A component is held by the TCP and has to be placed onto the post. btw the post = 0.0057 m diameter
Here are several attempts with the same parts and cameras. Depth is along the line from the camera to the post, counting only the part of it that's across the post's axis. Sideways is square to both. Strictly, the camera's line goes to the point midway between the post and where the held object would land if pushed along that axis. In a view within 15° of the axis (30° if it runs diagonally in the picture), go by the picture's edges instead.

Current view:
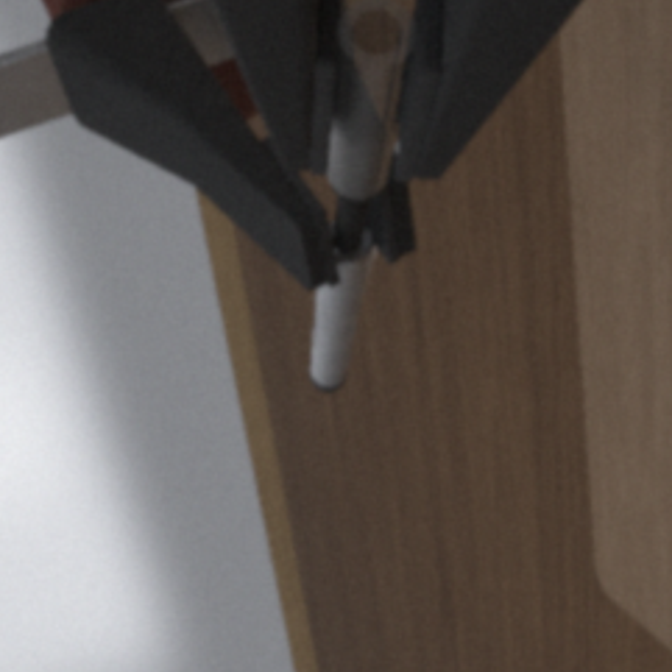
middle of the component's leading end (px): (357, 171)
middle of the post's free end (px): (354, 190)
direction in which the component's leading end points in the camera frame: [-0.03, 0.18, 0.98]

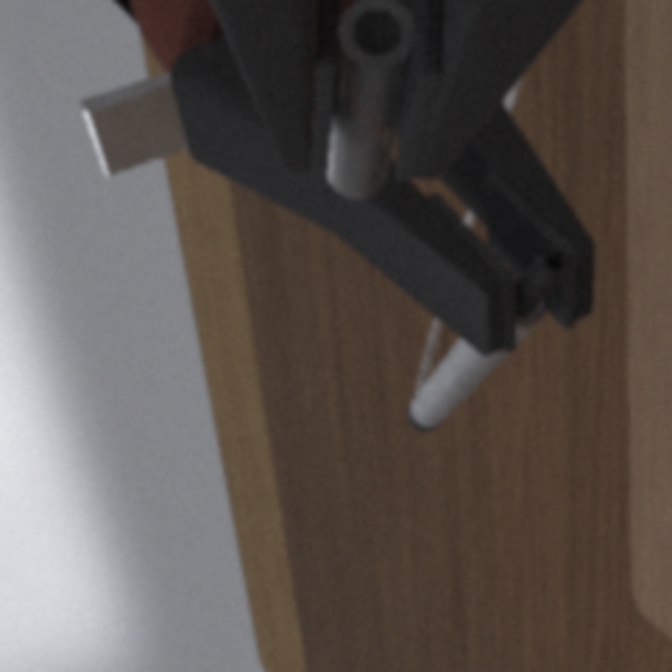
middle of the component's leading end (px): (357, 171)
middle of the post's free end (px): (555, 261)
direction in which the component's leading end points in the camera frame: [-0.03, 0.18, 0.98]

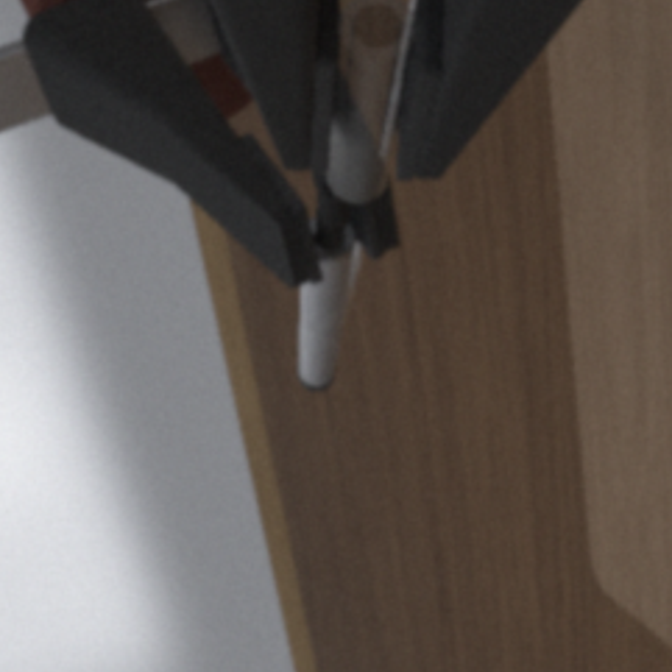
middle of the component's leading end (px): (356, 175)
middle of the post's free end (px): (334, 185)
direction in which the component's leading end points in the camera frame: [-0.03, 0.22, 0.98]

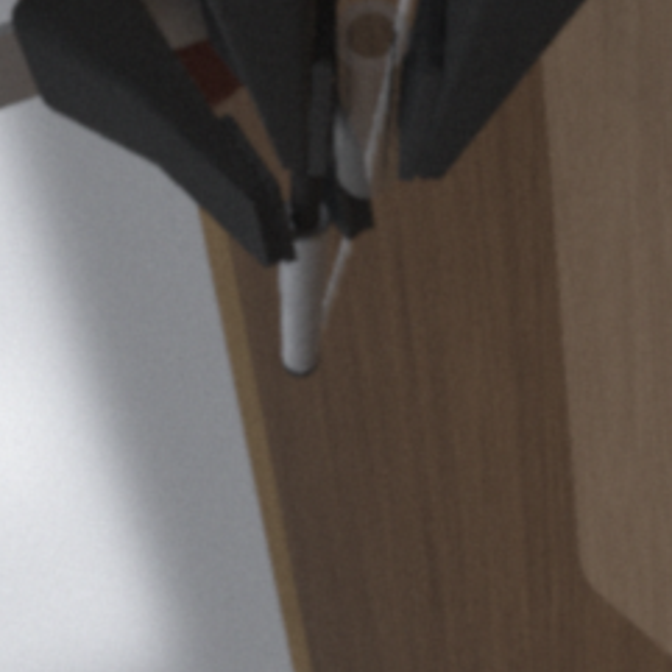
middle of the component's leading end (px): (367, 170)
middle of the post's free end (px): (306, 163)
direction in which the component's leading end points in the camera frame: [0.03, 0.16, 0.99]

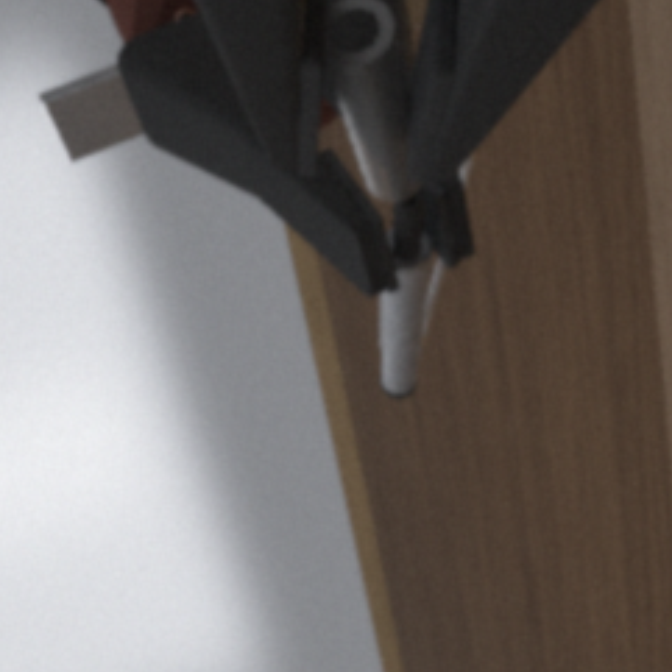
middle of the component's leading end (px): (395, 174)
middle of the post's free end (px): (409, 197)
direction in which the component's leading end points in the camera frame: [0.19, 0.20, 0.96]

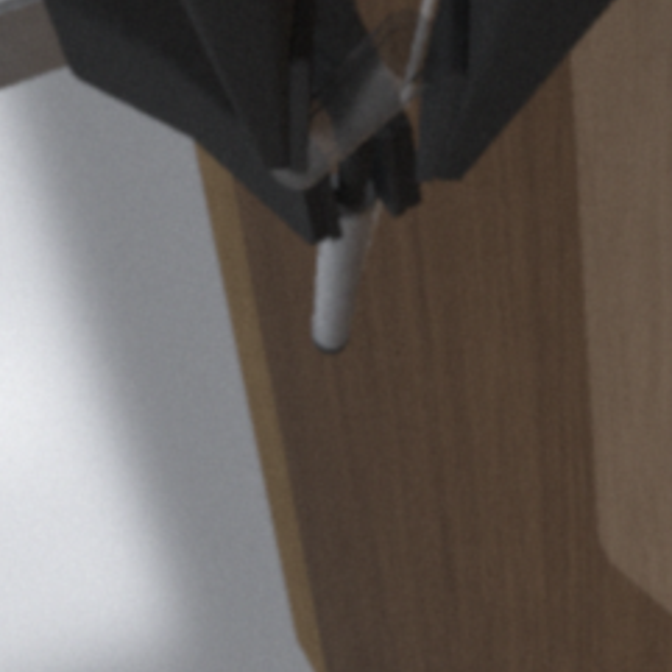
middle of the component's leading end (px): (294, 160)
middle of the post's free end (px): (358, 139)
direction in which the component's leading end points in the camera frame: [-0.39, 0.11, 0.92]

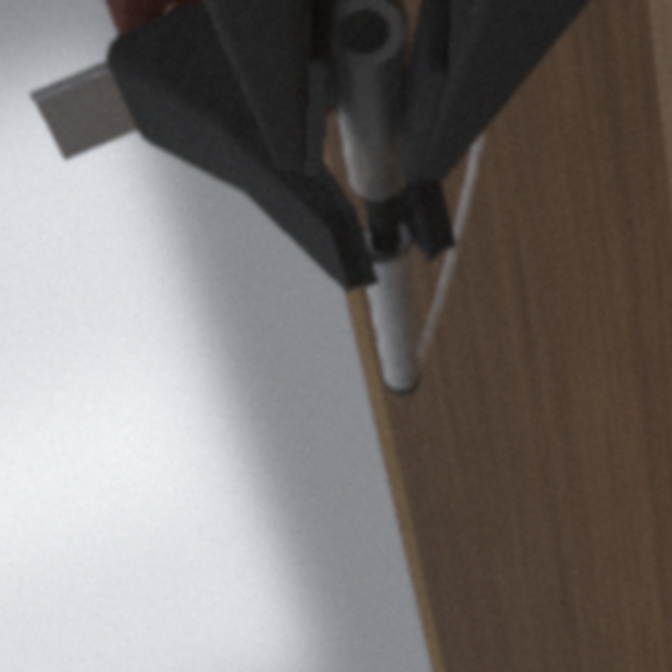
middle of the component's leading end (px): (378, 172)
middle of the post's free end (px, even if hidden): (379, 187)
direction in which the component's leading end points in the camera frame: [0.10, 0.19, 0.98]

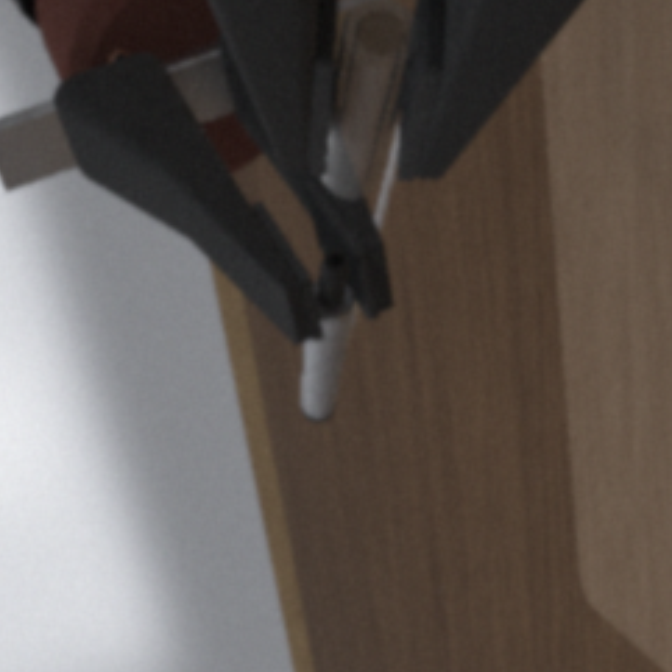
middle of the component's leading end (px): (350, 171)
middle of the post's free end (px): (335, 259)
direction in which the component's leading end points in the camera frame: [-0.06, 0.18, 0.98]
